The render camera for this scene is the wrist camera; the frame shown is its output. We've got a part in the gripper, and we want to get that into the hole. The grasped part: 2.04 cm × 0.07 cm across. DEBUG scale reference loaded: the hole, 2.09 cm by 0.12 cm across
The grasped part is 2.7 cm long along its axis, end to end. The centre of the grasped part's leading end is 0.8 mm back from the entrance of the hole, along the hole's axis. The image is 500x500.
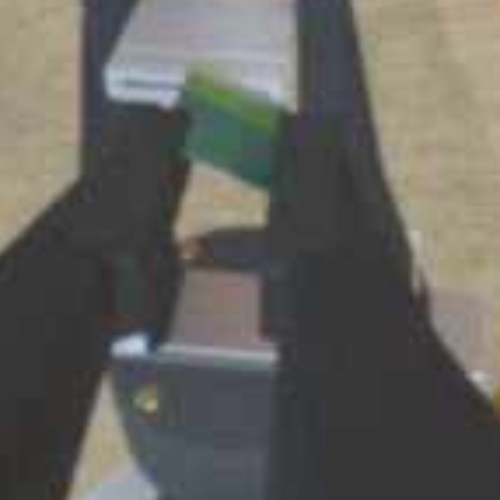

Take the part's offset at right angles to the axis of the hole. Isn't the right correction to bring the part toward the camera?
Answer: No
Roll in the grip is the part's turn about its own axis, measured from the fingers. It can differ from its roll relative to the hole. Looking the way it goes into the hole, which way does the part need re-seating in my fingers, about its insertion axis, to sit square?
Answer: Counterclockwise
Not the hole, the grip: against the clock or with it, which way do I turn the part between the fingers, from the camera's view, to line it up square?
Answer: against
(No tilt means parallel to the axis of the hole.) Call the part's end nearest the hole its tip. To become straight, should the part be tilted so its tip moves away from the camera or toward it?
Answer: It should be tilted so its tip moves toward the camera.
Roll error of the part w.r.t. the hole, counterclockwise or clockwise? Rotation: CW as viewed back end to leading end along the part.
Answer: Clockwise
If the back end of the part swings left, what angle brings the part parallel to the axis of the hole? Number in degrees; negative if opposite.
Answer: +1
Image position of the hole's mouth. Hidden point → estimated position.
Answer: [194, 89]
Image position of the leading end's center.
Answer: [258, 95]
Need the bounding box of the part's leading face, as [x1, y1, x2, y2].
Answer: [191, 60, 323, 129]
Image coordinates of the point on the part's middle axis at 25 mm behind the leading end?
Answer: [243, 175]
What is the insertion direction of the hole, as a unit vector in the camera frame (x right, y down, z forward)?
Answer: [0.10, -0.62, 0.78]
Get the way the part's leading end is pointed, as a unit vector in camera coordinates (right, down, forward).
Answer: [0.00, -0.41, 0.91]
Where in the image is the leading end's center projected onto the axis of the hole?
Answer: [192, 93]
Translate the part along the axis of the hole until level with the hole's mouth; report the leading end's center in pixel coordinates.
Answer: [258, 91]
